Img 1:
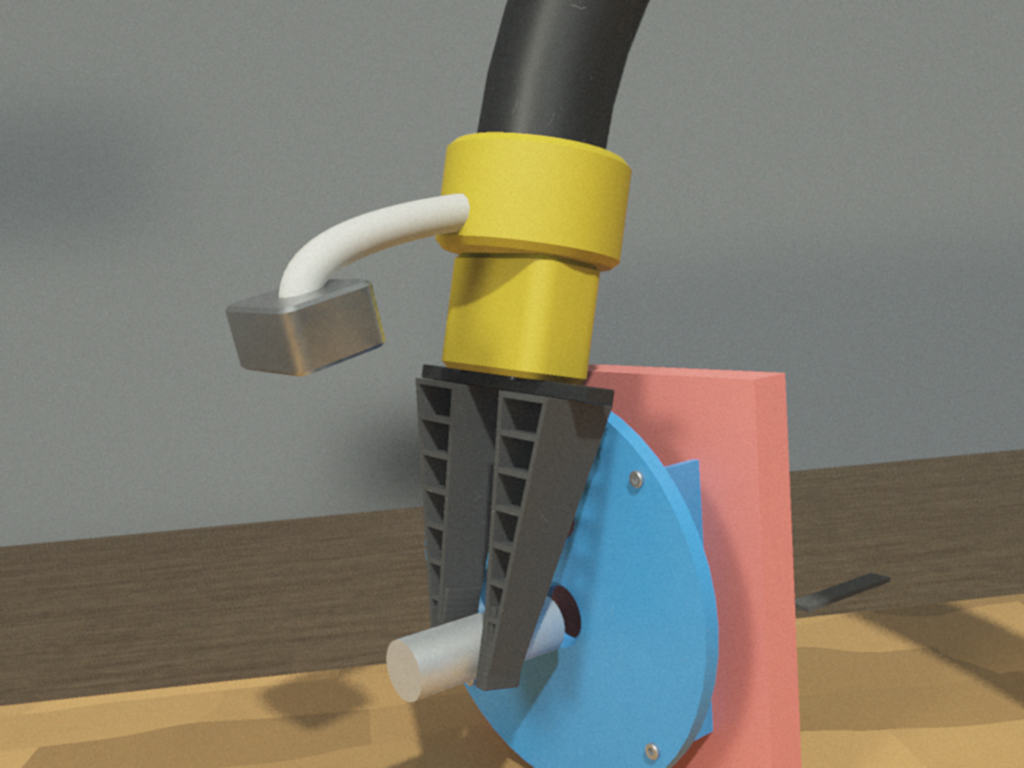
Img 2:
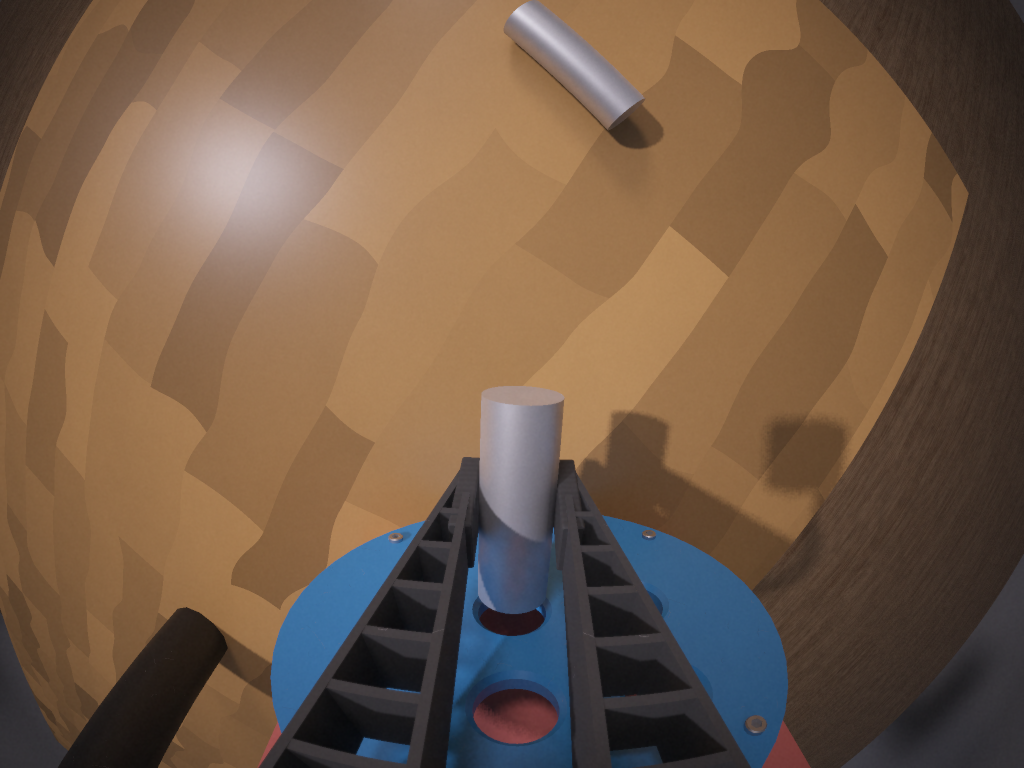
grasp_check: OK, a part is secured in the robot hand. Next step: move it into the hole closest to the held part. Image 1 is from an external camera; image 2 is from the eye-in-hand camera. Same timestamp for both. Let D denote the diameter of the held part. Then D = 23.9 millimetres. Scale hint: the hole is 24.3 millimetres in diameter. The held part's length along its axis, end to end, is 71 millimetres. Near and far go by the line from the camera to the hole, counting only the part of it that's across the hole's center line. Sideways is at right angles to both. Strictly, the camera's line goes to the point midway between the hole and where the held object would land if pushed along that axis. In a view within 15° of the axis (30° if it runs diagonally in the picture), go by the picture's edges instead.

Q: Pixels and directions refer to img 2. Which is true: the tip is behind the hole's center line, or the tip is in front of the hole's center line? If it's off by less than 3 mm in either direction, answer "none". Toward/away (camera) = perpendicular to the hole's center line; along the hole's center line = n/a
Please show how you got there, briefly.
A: Img 2: tip at (512, 591), hole at (512, 608)
Img 1: tip at (545, 622), hole at (558, 614)
Let g be the gap along the axis, d the offset away from img 2's camera, and s the offset to the right in img 2
s ≈ 0.0 mm
In img 2 it looks 6.2 mm out along the axis: 0.74 g + 0.67 d = 6.2
In img 1 it looks 1.2 mm across the axis (down is positive): 0.9 d - 0.44 s = 1.2
Solving: g = 7.2 mm, d = 1.3 mm
Answer: none
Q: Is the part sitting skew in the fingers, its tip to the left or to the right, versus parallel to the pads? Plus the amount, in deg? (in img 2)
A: 1° left
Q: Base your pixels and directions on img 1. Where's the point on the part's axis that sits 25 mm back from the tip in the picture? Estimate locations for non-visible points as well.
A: (498, 638)
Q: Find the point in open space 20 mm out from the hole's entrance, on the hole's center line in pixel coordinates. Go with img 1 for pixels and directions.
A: (522, 627)
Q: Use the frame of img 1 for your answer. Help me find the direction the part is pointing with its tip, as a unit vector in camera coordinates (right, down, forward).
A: [0.78, -0.13, 0.61]
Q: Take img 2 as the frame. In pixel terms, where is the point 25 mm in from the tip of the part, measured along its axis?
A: (515, 532)
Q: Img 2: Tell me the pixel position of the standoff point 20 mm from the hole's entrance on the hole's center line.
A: (512, 565)
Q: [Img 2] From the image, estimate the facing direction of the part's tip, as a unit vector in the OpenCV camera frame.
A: [-0.04, 0.98, 0.20]
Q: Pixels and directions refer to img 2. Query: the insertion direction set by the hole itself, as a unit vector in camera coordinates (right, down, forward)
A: [-0.01, 0.98, 0.20]
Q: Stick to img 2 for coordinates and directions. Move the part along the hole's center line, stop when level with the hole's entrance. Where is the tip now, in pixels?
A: (512, 606)
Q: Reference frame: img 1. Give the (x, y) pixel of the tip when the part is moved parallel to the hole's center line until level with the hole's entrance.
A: (558, 617)
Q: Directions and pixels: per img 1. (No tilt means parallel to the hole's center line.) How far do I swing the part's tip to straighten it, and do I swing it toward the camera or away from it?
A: 2°, away from the camera
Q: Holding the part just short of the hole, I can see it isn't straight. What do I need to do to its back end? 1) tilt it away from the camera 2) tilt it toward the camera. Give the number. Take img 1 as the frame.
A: 2
